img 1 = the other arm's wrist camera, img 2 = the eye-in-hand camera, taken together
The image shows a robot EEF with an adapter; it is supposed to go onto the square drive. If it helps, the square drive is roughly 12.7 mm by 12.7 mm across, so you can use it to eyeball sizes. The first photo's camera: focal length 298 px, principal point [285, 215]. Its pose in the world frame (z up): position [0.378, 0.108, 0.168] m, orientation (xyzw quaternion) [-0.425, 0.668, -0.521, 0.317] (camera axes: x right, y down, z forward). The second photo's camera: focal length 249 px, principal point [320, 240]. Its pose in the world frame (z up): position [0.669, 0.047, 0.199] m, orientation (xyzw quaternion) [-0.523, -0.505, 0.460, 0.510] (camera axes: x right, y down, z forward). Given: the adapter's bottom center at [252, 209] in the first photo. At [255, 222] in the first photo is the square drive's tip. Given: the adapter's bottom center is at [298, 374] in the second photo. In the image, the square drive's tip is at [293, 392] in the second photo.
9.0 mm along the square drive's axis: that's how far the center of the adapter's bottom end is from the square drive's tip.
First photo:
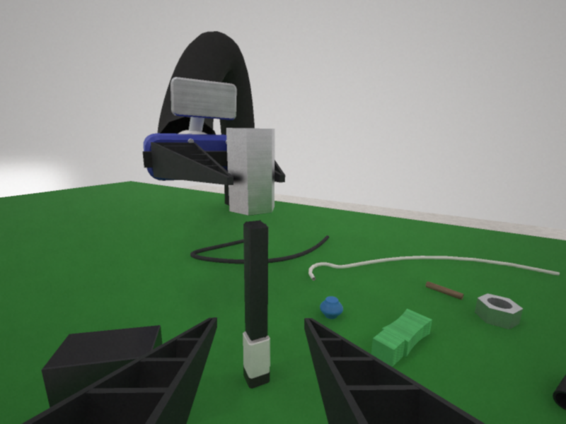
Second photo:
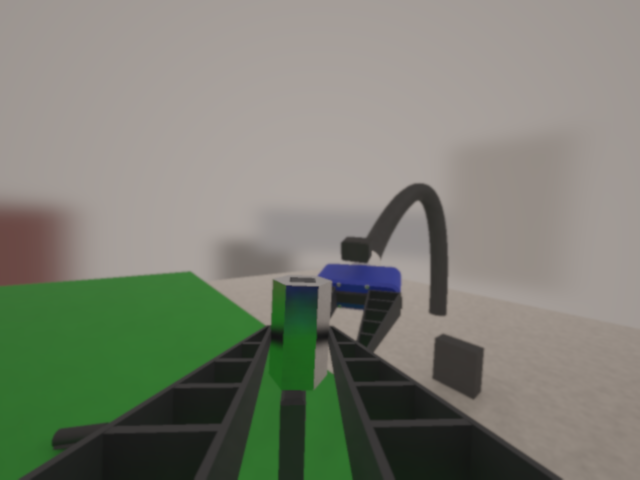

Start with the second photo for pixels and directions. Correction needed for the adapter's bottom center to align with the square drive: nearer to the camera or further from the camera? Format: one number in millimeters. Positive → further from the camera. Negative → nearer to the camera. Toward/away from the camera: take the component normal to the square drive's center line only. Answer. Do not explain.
-0.3

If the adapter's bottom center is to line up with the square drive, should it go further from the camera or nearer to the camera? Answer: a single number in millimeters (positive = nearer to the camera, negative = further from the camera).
0.3

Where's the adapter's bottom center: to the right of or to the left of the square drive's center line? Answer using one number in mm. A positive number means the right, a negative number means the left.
1.9

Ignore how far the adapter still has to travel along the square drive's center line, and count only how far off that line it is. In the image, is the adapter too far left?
No
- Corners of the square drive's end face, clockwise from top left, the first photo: [245, 221], [260, 219], [266, 223], [250, 225]
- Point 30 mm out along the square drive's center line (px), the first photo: [255, 175]
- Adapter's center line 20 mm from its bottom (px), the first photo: [252, 177]
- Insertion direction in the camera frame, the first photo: [-0.02, 0.97, 0.26]
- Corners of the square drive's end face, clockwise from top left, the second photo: [284, 385], [304, 385], [304, 399], [282, 399]
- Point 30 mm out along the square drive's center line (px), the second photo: [295, 334]
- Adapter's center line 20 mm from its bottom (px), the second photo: [299, 335]
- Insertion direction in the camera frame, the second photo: [-0.03, 1.00, 0.06]
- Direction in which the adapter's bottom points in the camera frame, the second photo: [-0.05, 1.00, 0.04]
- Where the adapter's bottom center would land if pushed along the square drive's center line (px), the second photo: [297, 391]
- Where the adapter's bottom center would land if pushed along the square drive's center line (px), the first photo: [252, 223]
